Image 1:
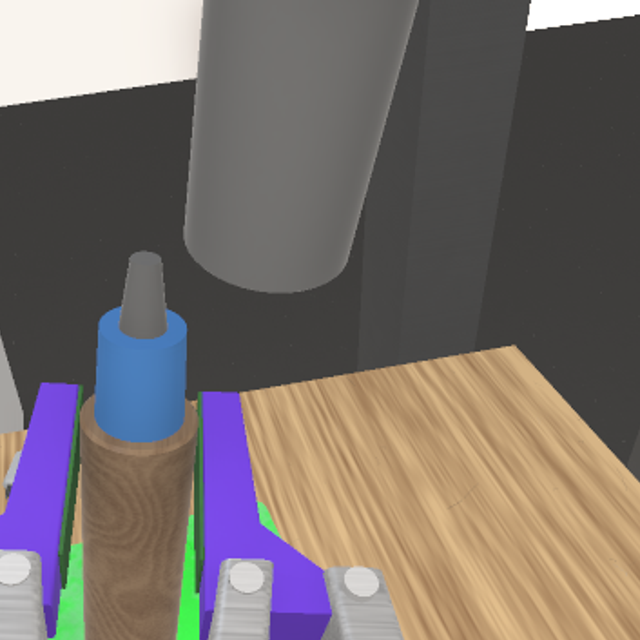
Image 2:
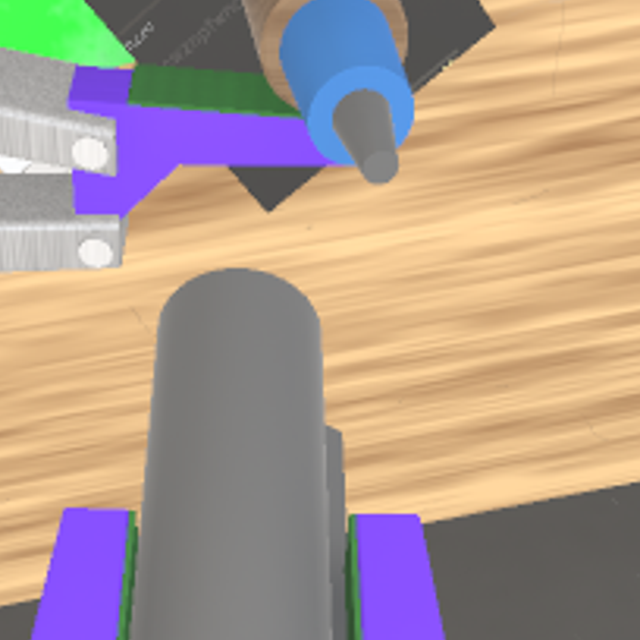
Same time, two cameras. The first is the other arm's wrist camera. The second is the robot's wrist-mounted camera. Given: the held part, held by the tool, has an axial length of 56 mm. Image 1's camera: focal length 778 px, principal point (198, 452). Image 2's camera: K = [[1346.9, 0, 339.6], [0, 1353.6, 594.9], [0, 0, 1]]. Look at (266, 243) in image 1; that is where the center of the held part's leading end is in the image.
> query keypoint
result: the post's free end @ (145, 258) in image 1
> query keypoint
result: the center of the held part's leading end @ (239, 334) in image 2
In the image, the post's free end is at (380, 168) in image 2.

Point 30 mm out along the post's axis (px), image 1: (156, 2)
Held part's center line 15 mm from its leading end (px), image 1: (290, 107)
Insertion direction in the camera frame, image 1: [-0.08, 0.77, 0.64]
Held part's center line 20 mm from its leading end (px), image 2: (236, 462)
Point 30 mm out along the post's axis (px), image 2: (446, 343)
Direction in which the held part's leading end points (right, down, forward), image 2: [-0.03, -0.76, 0.65]
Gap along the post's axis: 11 mm
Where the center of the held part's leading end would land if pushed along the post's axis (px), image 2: (226, 274)
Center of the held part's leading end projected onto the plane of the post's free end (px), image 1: (253, 329)
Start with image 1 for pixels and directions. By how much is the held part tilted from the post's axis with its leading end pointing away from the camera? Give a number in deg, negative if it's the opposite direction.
9
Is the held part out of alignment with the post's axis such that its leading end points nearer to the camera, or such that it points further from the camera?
Further
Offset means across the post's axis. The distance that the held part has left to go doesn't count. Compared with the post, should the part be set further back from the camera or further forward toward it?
Further back
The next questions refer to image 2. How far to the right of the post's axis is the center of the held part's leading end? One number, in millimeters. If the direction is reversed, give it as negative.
-20
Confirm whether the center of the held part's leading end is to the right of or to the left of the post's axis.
Left
